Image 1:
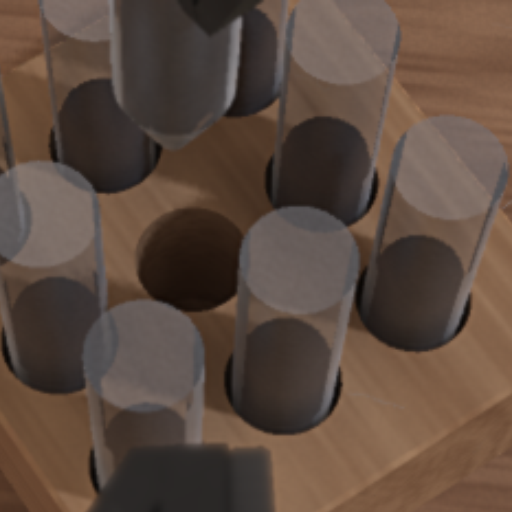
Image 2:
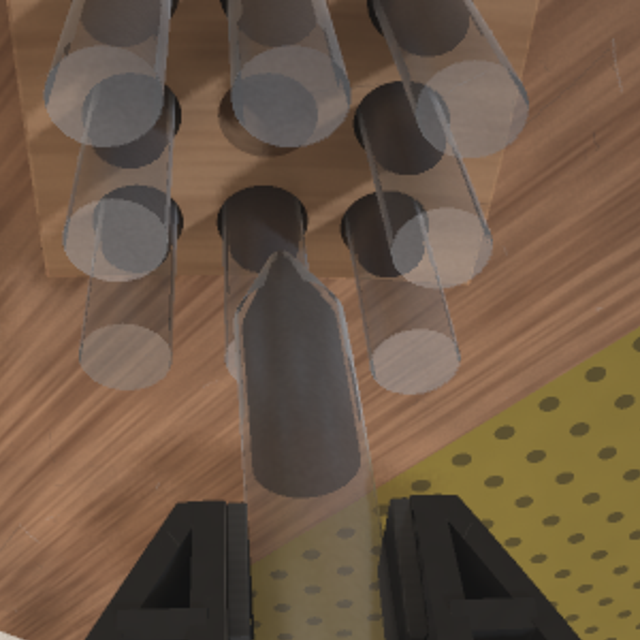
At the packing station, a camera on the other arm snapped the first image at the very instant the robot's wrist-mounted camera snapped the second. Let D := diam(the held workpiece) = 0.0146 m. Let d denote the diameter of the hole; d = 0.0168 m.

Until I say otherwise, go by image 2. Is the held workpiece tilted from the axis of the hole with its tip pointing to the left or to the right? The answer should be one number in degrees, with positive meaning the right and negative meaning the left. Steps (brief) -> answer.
Tip at x=281, y=261
50 mm back along its center line: x=317, y=558
If it were straight, that would be at x=304, y=559
The difference has a component of 12.4 px to the right
At about 9.46 px/mm, that's 12.4 / 9.46 = 1.3 mm
Its tail end leans asin(1.3 / 50) = 1° that way, so its tip points to the left
=> -1
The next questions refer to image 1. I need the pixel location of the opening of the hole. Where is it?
x=192, y=259
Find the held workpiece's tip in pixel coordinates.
x=172, y=137
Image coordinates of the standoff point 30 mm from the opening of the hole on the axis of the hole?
x=194, y=150
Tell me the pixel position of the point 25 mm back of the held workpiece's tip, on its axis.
x=175, y=21
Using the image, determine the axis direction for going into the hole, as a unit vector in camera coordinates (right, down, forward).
[-0.01, 0.29, 0.96]
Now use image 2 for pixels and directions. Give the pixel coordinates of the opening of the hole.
x=268, y=116
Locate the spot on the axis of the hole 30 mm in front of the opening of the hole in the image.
x=278, y=215
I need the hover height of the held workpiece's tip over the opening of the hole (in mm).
36.5 mm
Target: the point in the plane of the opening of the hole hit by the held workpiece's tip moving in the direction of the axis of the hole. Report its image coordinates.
x=268, y=133
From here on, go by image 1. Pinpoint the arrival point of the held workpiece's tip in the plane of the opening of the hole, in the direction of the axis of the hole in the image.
x=173, y=272
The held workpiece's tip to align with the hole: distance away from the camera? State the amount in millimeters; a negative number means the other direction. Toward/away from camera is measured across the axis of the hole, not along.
2.1
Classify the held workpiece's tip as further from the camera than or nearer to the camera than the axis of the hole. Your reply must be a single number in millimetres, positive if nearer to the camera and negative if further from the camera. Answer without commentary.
2.1
